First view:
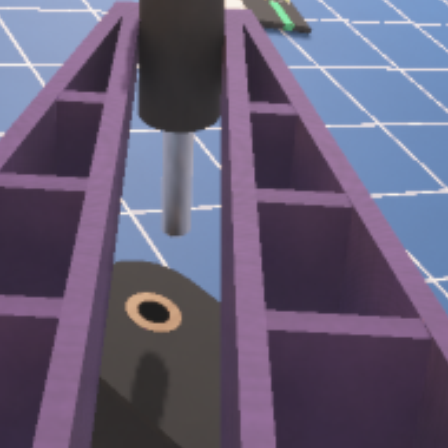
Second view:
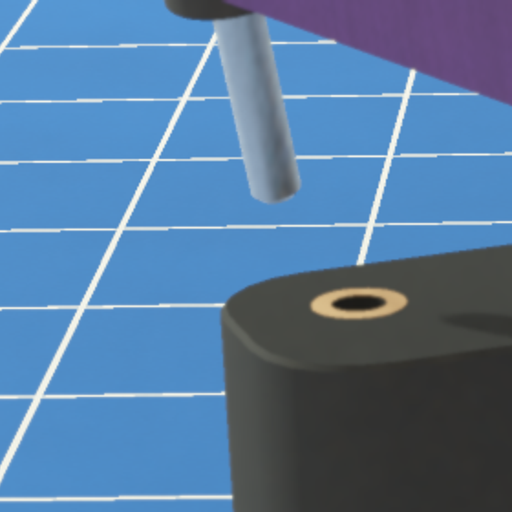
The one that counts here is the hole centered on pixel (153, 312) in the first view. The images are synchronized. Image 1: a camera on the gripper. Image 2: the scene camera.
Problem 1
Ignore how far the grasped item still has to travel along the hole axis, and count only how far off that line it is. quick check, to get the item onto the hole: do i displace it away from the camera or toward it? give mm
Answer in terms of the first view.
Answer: toward the camera, 8 mm
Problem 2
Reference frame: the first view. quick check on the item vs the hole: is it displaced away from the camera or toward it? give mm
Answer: away from the camera, 8 mm
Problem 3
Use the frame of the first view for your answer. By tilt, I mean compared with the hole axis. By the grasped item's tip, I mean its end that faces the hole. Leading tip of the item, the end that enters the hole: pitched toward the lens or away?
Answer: Away
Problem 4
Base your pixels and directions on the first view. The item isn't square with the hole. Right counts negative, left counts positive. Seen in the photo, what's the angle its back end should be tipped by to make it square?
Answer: -14°
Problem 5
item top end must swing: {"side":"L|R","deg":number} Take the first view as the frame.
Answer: {"side":"R","deg":14}
